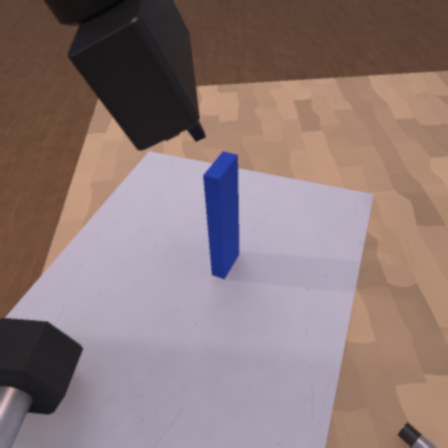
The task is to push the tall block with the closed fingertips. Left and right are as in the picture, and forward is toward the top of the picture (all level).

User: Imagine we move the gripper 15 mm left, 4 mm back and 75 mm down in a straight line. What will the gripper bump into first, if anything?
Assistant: Nothing
